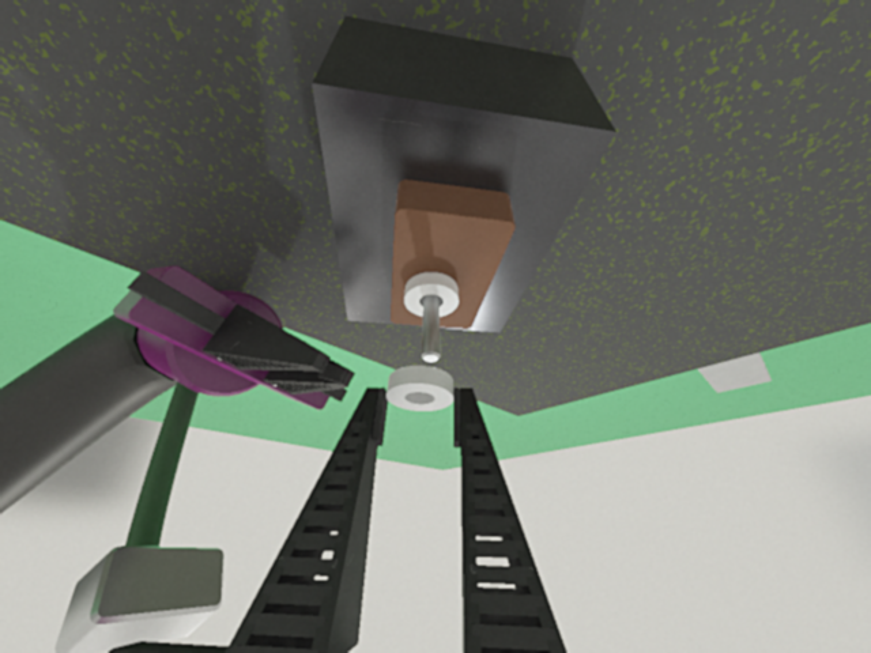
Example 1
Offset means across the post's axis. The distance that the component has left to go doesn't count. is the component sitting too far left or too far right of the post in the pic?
too far left
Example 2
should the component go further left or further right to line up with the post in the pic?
further right
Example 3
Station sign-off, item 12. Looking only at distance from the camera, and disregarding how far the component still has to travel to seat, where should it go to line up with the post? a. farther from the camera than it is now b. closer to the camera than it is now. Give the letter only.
a
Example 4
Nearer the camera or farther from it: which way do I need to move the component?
Farther from it.
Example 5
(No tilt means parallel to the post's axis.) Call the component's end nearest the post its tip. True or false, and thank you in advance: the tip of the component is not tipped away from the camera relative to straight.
False
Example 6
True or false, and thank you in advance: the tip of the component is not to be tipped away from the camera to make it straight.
True
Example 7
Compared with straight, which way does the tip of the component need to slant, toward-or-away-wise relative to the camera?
Toward the camera
